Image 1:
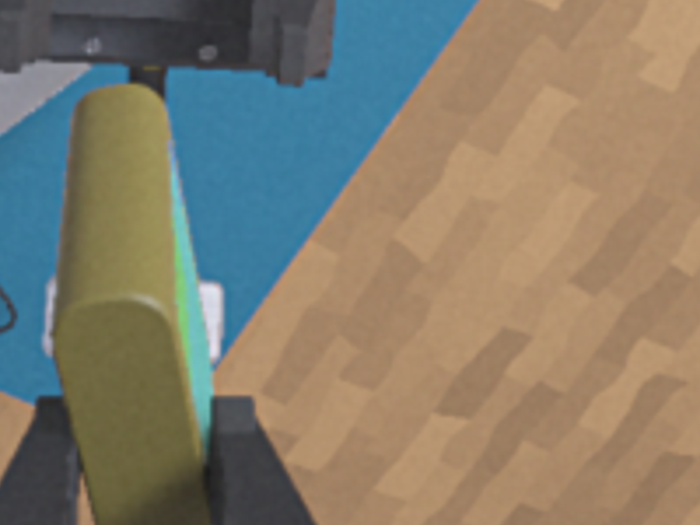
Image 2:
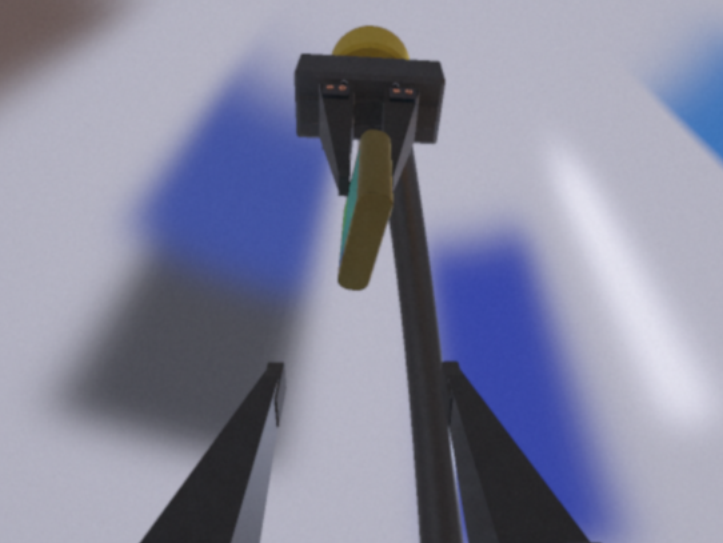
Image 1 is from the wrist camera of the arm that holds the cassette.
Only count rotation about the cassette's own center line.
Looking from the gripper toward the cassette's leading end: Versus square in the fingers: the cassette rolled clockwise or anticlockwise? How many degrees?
10° anticlockwise
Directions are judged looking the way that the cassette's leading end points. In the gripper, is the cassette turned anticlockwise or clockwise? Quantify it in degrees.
10° anticlockwise
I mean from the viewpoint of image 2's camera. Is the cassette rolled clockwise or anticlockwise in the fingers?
Clockwise
